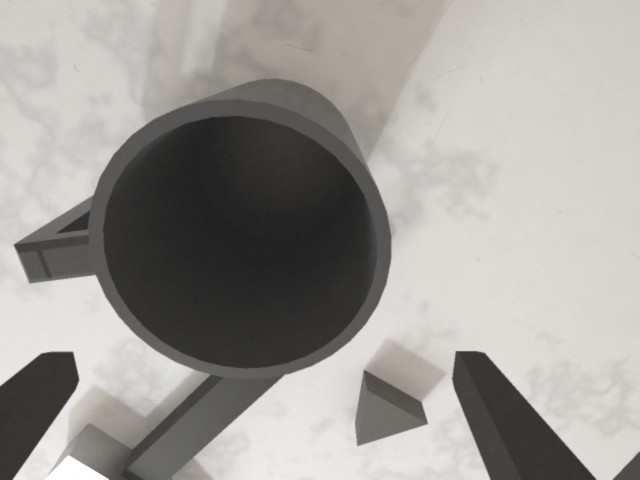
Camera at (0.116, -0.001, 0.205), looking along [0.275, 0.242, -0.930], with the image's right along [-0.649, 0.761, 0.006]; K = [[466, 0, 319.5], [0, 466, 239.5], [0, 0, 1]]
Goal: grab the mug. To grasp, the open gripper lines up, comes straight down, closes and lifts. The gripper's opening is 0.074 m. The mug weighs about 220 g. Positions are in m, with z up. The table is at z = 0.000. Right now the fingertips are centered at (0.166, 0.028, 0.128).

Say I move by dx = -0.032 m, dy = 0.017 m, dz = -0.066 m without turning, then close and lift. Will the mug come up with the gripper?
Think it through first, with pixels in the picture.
Open fingertips: (274, 201) and (506, 202)
Their height above the table: 0.062 m
Way in: clear.
The fingers overlap it by 0.038 m from their tips.
Width at the pads: 0.003 m
Once gripped, the pads press on it head-on.
Weight: about 220 g
Center of mass: (247, 194), 0.041 m horizontally from the middle of where it's gripped
The pads can hold that.
Answer: Yes
